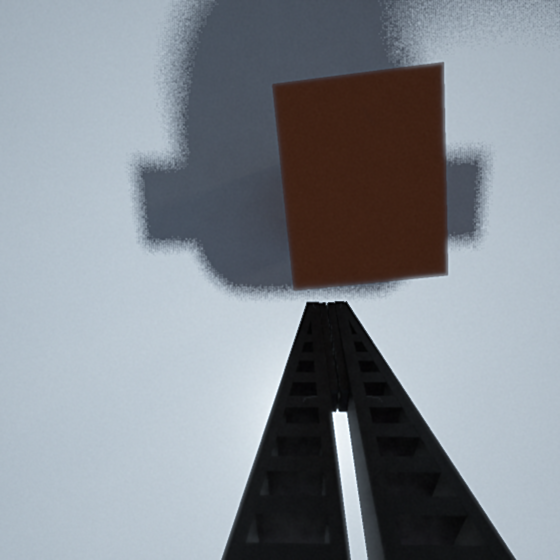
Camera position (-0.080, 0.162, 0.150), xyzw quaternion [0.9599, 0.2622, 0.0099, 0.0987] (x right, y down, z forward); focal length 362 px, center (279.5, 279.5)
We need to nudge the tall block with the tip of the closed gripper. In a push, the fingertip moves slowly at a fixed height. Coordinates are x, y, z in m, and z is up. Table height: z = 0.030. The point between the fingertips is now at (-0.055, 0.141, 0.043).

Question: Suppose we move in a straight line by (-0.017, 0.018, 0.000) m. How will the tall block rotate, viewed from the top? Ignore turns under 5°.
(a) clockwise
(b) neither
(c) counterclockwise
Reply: a

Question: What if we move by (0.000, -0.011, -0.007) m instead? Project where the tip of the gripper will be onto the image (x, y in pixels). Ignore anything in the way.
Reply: (306, 333)

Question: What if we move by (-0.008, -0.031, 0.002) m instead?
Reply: (253, 381)

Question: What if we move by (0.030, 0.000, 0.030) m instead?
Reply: (451, 413)

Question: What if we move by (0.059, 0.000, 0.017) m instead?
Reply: (519, 437)

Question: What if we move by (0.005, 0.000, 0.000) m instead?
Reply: (341, 320)
